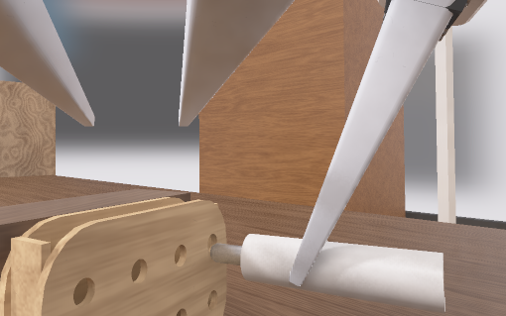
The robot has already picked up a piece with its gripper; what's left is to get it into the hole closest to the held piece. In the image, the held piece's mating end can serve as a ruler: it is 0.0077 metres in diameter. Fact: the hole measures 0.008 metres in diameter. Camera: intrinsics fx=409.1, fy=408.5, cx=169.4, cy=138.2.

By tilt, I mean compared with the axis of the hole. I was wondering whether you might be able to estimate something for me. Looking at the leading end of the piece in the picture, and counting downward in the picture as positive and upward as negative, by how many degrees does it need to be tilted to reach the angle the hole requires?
-2°

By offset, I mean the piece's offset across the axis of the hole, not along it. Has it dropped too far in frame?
Yes

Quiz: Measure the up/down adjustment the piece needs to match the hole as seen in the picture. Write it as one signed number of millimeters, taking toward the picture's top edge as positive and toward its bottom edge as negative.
+3.4 mm

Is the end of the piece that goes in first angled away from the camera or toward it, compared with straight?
toward

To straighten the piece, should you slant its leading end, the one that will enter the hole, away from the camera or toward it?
away

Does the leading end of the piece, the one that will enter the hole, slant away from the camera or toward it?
toward
